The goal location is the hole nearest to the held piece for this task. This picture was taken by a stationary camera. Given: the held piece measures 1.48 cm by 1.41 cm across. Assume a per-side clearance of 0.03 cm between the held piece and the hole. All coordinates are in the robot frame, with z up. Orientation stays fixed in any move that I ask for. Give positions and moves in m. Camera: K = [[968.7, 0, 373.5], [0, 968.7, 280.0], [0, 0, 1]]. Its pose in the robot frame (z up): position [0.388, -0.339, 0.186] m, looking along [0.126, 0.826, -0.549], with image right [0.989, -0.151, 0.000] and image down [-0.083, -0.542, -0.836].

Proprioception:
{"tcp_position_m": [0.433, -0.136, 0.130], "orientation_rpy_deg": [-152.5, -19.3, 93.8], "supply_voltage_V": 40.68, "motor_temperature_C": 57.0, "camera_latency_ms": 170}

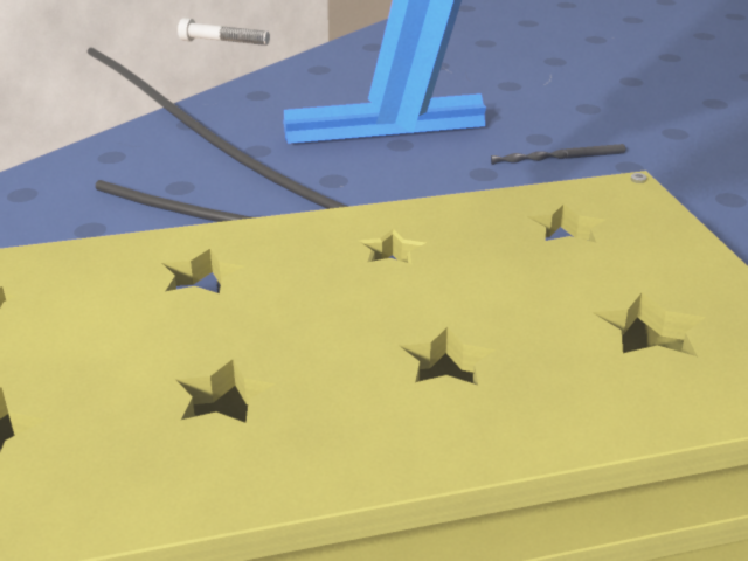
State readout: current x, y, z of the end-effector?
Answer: [0.433, -0.136, 0.130]
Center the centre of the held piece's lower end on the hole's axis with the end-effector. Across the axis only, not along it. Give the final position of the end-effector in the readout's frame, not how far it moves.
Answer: [0.432, -0.135, 0.130]
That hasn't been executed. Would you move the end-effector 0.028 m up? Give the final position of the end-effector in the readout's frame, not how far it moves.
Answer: [0.433, -0.136, 0.158]
